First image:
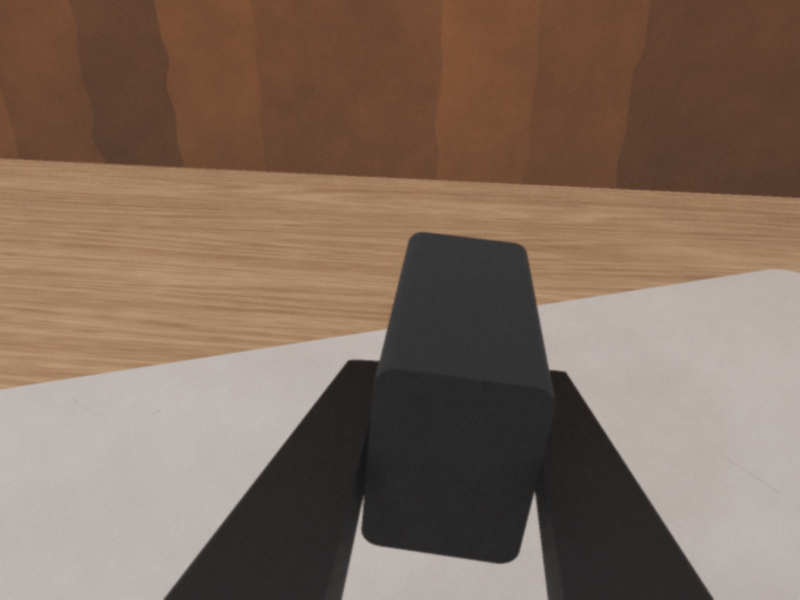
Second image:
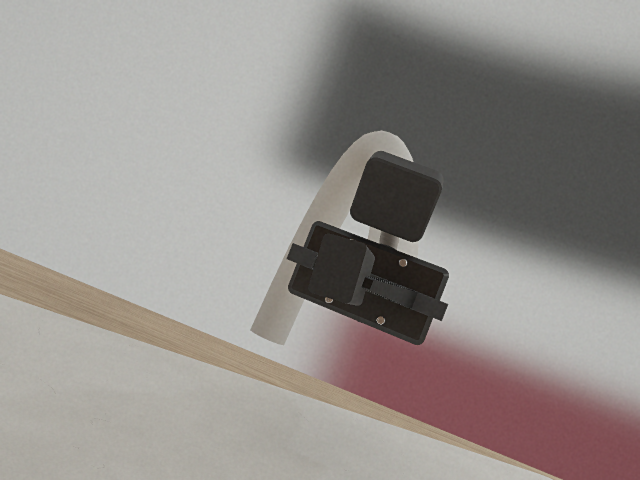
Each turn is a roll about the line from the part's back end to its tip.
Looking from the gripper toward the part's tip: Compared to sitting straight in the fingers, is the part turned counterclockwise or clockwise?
clockwise

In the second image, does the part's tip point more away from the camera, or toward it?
toward

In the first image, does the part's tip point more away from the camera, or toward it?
away

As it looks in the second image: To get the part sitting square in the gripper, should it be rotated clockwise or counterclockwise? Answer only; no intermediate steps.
clockwise

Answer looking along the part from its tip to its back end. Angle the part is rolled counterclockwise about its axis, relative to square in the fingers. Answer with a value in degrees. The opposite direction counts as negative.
5

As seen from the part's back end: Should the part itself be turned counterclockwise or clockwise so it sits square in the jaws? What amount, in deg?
5° counterclockwise
